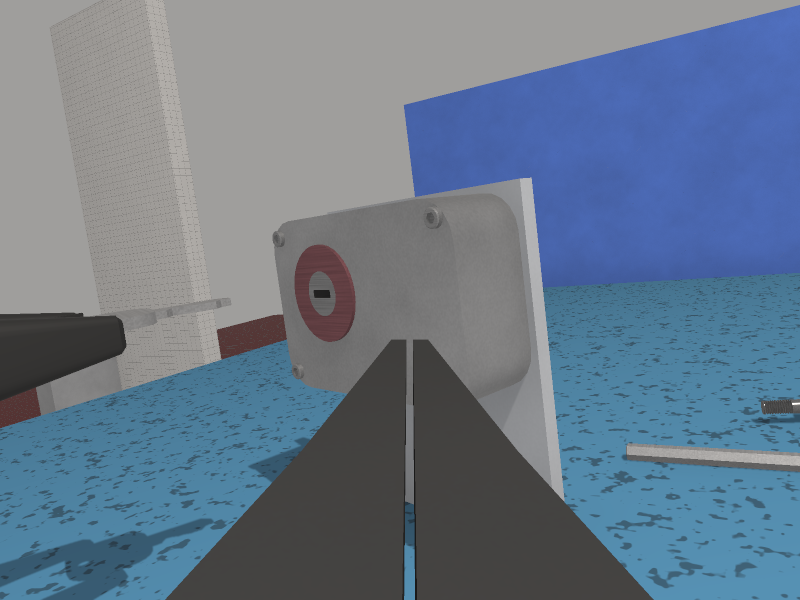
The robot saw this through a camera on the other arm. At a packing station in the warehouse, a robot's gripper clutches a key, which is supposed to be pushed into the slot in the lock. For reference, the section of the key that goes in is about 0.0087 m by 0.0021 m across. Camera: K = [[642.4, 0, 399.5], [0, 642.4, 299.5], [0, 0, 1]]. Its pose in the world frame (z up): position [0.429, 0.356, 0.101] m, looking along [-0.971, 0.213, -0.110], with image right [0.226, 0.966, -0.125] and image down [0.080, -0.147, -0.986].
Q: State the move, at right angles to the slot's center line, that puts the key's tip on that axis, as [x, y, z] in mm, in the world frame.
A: [-1.0, -0.6, -3.2]
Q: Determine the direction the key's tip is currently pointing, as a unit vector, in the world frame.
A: [-0.29, 0.96, 0.01]
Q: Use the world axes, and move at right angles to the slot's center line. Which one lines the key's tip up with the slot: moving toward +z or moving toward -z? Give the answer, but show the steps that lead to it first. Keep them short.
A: Move toward the bottom of the picture ≈ 3.0 mm, along [0.08, 0.05, -1.00]
Move further from the camera ≈ 1.4 mm, along [-0.87, -0.48, -0.09]
z: 3.0 × -1.0 + 1.4 × -0.09 = -3.1 mm
So: -z
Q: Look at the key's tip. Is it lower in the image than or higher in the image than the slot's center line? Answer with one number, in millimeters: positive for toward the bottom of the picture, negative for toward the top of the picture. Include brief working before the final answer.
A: Tip at (229, 301), slot at (321, 293)
Gap along the axis ≈ 32.9 mm
Pushed straight in, it lands at (322, 284)
Its miss has a component of 9.4 px toward the top of the picture
Scale that way ≈ 3.09 px/mm
Offset = 9.4 / 3.09 = 3.0 mm
So: -3.0
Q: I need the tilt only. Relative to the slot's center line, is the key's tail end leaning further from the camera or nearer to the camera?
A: further
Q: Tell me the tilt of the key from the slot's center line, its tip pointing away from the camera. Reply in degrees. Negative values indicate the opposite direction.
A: -12
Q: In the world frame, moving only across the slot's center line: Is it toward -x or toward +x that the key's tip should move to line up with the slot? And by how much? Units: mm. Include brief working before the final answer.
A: Move toward the bottom of the picture ≈ 3.0 mm, along [0.08, 0.05, -1.00]
Move further from the camera ≈ 1.4 mm, along [-0.87, -0.48, -0.09]
x: 3.0 × 0.08 + 1.4 × -0.87 = -1.0 mm
So: -x, 1.0 mm
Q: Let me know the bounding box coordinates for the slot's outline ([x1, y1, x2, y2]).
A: [313, 289, 330, 297]
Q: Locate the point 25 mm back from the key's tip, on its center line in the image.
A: (138, 317)
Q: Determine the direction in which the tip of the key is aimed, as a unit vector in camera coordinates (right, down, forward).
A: [0.86, -0.17, 0.49]
